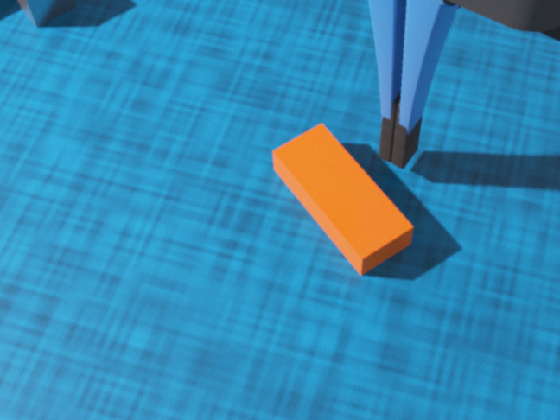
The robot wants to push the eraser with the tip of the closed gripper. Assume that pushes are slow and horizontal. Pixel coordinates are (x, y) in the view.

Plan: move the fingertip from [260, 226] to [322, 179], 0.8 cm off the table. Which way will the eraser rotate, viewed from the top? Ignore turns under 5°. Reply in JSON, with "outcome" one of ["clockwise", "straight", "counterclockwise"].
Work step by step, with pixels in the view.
In the view, it goes mostly right.
The center of mass is at [340, 197].
The push's line passes above the center of mass.
Pushing right, above the center of mass, turns it clockwise.
Answer: {"outcome": "clockwise"}
